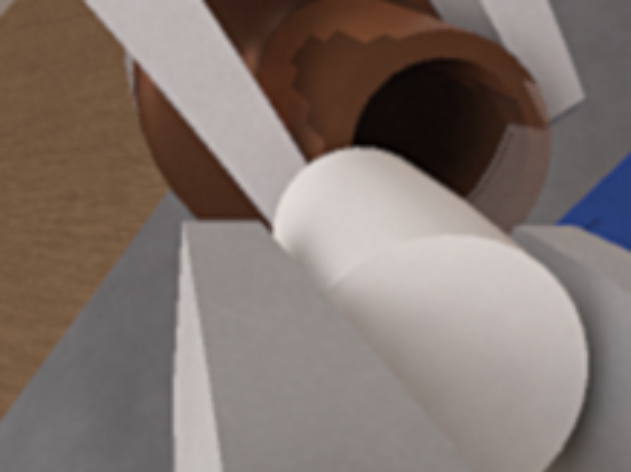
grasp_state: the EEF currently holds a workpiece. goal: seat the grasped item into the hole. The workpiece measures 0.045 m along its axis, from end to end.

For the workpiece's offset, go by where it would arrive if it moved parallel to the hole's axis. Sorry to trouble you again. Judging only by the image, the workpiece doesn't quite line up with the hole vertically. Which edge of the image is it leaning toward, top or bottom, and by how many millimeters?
Bottom, 10 mm

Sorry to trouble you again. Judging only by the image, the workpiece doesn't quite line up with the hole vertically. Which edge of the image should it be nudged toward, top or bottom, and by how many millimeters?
Top, 10 mm

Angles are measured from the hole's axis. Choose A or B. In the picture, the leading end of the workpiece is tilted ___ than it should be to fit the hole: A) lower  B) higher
A

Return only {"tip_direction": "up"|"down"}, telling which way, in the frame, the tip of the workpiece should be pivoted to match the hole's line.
{"tip_direction": "up"}

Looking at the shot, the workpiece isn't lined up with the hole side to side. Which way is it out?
Left

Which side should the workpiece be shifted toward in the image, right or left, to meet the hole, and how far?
Right, 11 mm

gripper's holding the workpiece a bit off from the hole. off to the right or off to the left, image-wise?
to the left

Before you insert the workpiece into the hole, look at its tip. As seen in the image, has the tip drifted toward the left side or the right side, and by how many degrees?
The right side, 7 degrees

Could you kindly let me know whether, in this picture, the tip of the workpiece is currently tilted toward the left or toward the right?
The tip is tilted toward the right.
